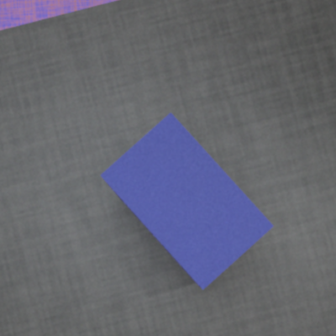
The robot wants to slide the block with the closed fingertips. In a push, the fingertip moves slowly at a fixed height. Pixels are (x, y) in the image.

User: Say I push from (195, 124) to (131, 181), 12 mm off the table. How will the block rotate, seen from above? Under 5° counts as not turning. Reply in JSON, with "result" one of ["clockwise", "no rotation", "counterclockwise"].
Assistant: {"result": "counterclockwise"}
